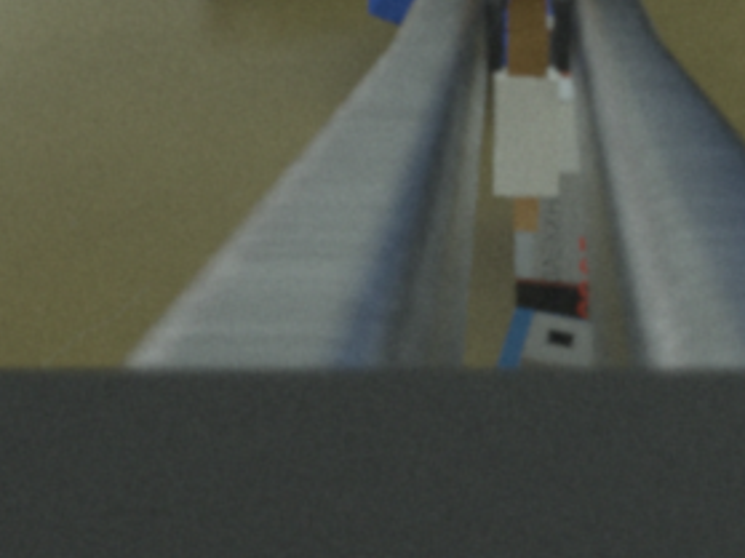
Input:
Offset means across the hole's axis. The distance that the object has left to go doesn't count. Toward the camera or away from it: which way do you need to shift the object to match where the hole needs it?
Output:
Toward
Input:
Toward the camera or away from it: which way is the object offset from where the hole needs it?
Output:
Away
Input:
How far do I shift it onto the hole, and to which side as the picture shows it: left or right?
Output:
5.7 mm to the right
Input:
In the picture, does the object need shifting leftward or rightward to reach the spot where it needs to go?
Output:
It needs shifting rightward.
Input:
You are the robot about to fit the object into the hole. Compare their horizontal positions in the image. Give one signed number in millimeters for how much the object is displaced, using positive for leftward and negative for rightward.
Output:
+5.7 mm
